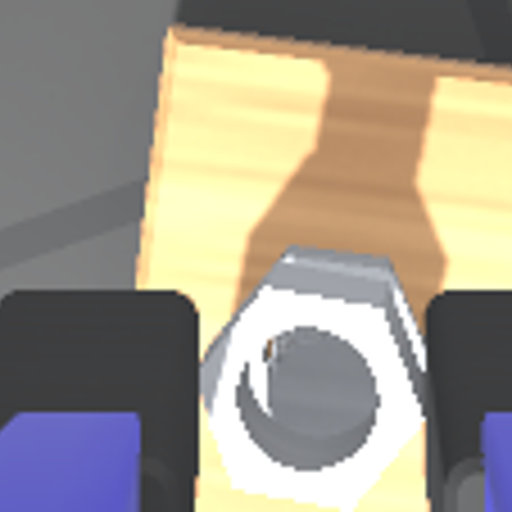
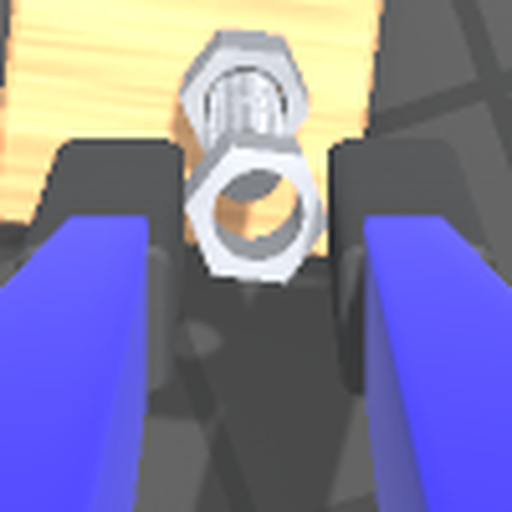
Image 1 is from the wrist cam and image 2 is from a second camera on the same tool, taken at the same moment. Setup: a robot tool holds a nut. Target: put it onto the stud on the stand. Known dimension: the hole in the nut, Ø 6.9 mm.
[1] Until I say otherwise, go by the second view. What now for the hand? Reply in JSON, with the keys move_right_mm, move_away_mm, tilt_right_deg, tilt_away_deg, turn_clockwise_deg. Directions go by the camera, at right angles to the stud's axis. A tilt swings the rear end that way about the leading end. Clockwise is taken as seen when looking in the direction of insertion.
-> {"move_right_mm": -0.3, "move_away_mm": -1.6, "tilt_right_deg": -5, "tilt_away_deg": 7, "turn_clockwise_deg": 0}
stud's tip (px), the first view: (325, 397)
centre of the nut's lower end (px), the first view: (318, 366)
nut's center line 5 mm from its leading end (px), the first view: (308, 398)
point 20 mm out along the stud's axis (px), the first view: (319, 483)
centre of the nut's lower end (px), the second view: (251, 193)
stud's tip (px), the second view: (247, 168)
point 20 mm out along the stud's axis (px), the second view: (251, 297)
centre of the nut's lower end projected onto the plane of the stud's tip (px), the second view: (251, 187)
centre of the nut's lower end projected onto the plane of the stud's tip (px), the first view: (318, 363)

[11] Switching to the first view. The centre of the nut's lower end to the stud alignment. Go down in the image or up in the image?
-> down

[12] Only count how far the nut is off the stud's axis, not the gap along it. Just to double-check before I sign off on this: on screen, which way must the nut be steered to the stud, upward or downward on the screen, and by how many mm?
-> Downward, 1.6 mm
